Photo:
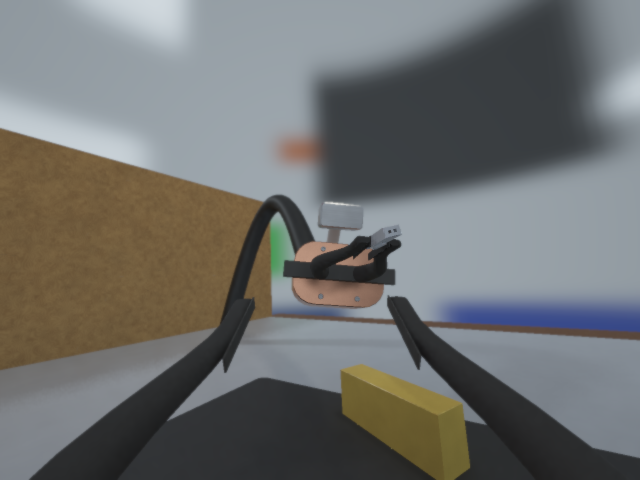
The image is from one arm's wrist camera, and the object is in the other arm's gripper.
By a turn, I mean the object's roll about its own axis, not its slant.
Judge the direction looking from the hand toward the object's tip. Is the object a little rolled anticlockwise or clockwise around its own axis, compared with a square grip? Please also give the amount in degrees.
18° clockwise
